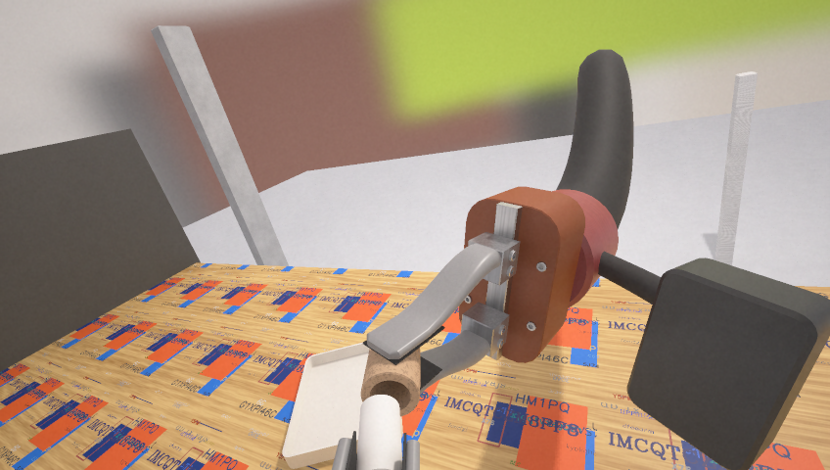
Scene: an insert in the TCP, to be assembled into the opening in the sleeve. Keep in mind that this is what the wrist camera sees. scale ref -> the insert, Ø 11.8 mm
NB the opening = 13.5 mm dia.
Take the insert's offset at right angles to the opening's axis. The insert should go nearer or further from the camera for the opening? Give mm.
Further, 4.0 mm.
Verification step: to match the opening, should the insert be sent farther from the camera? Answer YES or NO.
YES
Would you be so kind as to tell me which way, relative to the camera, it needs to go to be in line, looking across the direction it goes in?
Away from the camera
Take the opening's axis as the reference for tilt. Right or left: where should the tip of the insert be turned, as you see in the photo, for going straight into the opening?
right
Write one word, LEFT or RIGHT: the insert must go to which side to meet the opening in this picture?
RIGHT
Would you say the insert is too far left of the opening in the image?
Yes
